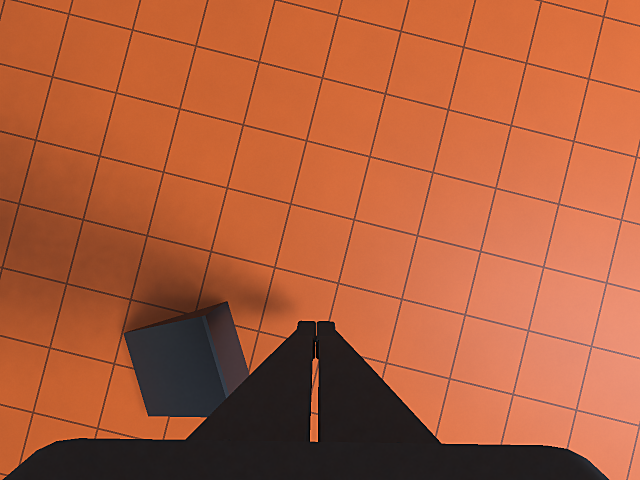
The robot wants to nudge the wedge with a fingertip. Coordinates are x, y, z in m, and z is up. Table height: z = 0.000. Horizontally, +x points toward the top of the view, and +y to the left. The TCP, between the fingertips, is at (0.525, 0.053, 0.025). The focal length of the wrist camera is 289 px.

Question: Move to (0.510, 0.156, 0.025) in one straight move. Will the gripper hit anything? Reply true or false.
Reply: true
